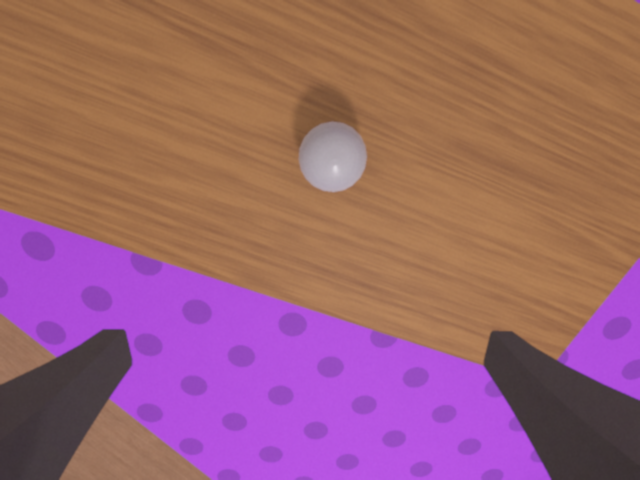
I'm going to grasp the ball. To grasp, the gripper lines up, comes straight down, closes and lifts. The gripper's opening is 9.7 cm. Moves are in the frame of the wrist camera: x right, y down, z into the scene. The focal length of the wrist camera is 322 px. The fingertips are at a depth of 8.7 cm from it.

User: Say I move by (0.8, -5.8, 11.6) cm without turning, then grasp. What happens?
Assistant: A finger catches its edge, and pushes it aside.

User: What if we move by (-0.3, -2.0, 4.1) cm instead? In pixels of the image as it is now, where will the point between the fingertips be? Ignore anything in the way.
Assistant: (305, 261)

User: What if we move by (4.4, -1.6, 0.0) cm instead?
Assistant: (472, 286)
